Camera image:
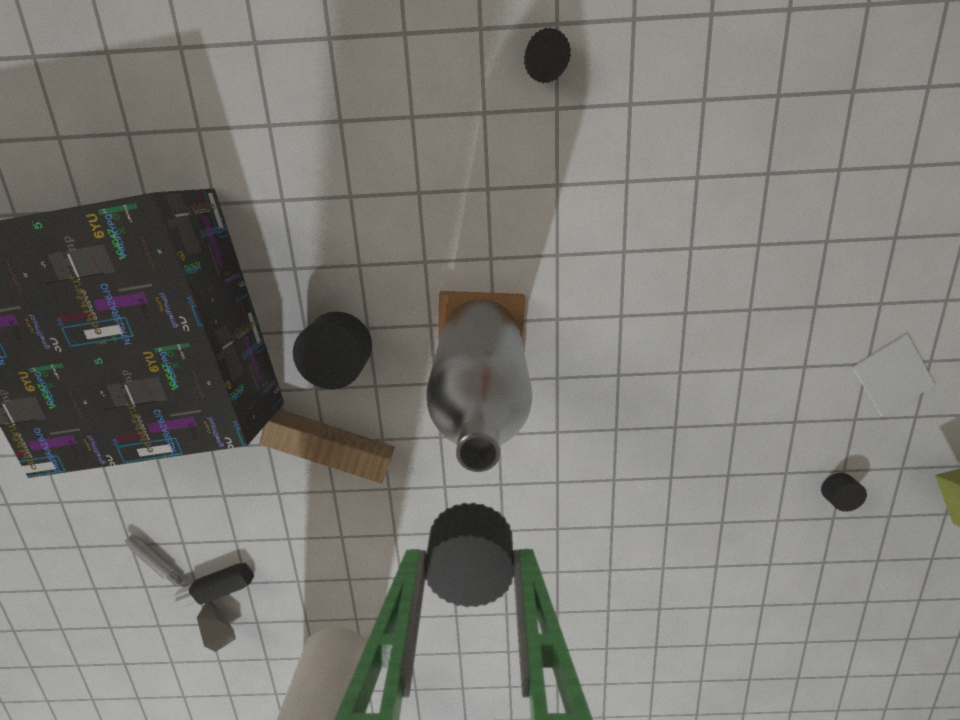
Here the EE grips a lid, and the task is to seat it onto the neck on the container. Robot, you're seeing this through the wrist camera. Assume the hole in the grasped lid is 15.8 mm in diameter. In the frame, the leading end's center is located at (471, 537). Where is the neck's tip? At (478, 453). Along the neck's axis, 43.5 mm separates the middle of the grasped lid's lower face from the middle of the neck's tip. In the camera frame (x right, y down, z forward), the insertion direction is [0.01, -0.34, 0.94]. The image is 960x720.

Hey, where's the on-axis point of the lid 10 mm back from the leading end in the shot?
(469, 565)
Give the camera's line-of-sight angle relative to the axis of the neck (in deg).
30
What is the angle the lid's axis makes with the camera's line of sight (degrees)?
40
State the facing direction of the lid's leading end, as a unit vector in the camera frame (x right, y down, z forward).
[0.02, -0.35, 0.93]
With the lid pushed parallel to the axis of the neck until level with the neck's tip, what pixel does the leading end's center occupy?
(474, 451)
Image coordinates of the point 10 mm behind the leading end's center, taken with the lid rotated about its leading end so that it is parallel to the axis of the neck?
(470, 564)
